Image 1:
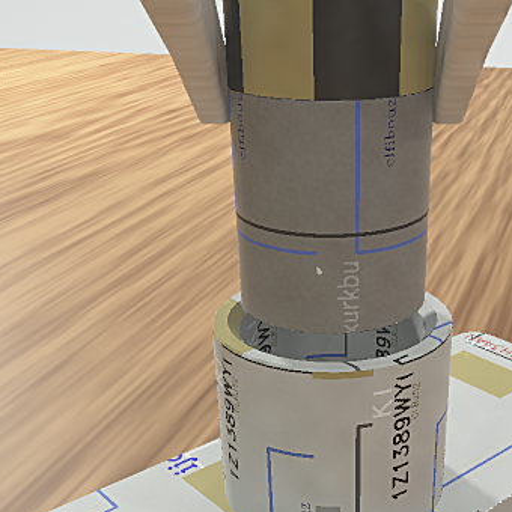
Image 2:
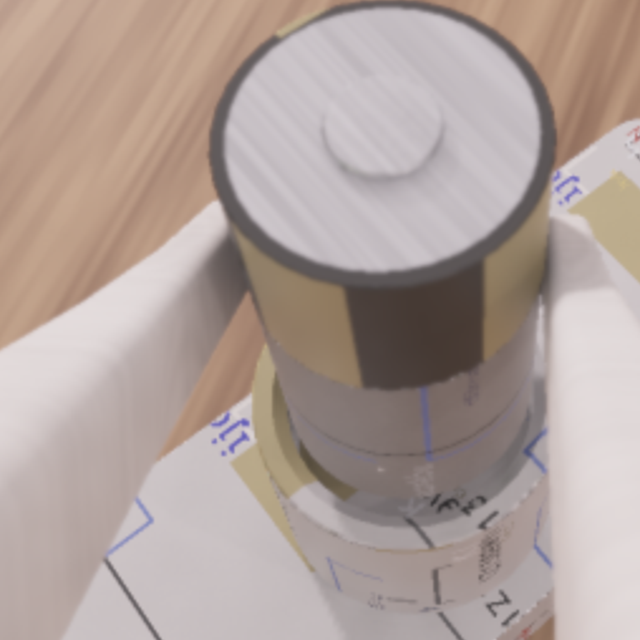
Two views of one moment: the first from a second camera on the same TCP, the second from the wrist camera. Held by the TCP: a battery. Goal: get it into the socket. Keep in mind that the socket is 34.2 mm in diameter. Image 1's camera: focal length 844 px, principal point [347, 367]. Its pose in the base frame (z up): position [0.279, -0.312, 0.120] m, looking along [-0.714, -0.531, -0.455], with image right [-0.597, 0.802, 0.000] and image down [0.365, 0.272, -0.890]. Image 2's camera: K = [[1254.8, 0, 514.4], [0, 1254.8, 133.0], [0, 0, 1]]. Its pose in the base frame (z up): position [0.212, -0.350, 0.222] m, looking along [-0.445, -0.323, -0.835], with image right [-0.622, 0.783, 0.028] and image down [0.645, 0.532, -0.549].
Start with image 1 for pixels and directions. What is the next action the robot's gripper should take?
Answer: It's lined up and straight, so guide it straight in.
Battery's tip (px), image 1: [332, 296]
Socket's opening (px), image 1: [332, 315]
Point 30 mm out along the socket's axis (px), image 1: [331, 149]
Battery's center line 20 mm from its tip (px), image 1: [332, 187]
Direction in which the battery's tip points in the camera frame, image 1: [0.00, 0.89, 0.46]
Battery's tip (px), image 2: [410, 378]
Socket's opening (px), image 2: [410, 389]
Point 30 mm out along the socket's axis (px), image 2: [400, 292]
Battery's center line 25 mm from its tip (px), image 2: [401, 297]
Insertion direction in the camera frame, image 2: [-0.03, 0.55, 0.84]
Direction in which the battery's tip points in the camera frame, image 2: [-0.03, 0.55, 0.84]
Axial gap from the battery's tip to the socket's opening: 4 mm
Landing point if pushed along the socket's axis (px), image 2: [411, 388]
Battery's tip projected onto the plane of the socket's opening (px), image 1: [333, 315]
